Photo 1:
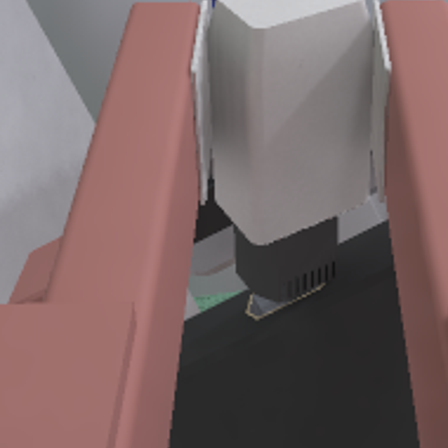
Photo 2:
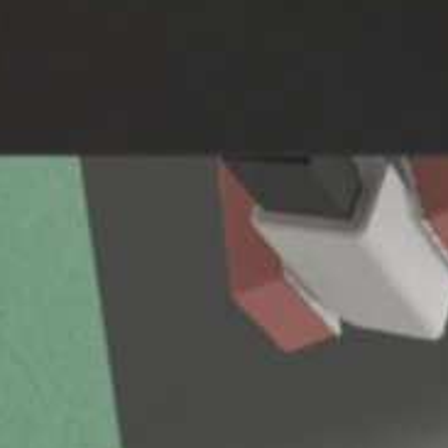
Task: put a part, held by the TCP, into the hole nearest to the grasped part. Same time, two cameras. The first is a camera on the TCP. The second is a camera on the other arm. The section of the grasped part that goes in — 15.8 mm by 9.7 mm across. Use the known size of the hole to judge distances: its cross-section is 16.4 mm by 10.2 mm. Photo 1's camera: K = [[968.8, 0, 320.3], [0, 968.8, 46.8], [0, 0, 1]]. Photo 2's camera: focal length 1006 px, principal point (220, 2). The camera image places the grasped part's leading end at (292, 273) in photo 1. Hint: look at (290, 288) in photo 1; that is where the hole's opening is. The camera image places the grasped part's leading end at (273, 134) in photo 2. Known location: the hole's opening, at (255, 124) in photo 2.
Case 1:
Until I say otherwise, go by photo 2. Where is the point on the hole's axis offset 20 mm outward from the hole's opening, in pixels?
(253, 242)

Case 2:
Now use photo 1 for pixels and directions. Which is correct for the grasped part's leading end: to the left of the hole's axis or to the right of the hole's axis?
Right

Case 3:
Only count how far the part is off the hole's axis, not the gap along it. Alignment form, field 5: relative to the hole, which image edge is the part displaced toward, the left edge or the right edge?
Right edge

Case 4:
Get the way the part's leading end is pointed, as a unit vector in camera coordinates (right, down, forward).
[-0.01, 0.87, 0.50]

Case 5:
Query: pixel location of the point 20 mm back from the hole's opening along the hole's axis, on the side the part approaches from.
(231, 189)

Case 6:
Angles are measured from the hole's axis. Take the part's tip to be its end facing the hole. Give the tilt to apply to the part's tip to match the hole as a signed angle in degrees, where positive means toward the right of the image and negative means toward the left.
+22°

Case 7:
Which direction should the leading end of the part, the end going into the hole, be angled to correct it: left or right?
right

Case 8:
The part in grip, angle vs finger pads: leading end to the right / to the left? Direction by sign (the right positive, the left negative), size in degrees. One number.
0

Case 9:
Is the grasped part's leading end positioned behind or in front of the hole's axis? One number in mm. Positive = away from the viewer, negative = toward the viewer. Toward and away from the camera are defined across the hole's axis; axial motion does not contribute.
-4.6

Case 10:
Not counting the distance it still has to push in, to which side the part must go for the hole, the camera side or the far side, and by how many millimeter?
To the far side, 4.6 mm.

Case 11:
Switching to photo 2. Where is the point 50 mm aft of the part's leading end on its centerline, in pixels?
(401, 298)

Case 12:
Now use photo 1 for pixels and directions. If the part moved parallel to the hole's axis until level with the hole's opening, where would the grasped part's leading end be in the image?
(304, 292)

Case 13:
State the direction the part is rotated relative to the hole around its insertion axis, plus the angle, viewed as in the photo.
counterclockwise, 31°

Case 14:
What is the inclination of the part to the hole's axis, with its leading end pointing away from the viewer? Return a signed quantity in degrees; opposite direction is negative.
27

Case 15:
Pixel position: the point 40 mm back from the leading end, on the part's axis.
(290, 62)

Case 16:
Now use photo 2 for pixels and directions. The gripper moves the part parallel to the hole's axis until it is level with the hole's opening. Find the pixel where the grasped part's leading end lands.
(274, 110)

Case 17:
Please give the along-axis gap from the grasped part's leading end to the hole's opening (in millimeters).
3.9 mm

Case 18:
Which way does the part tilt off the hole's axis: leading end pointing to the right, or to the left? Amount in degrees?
Left, 28 degrees
